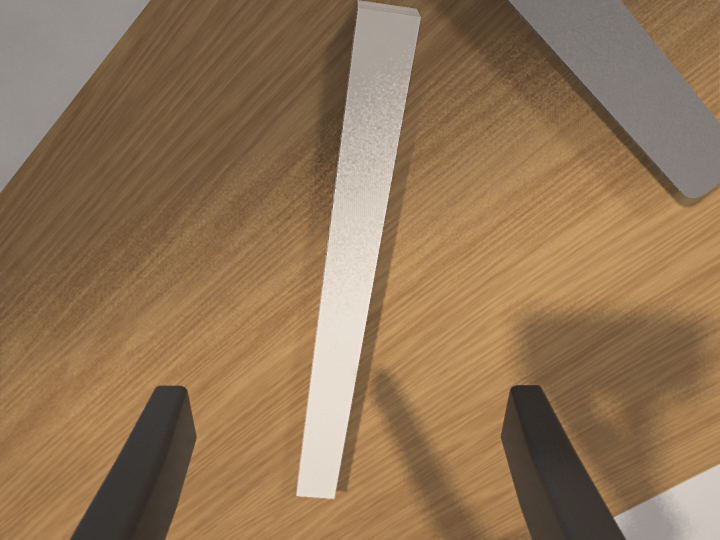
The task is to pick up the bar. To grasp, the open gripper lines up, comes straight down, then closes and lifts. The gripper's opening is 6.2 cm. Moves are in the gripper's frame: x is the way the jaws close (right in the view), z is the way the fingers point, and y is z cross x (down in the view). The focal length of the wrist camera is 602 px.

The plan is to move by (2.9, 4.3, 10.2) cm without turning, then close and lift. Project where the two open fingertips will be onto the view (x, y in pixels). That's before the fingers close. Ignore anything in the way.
(344, 294) and (506, 294)

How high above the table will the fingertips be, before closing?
0.3 cm

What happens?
A finger hits the bar on the way in.

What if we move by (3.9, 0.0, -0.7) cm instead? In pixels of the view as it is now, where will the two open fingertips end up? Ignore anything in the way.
(391, 441) and (716, 440)

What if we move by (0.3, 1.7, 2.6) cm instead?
(238, 384) and (486, 384)
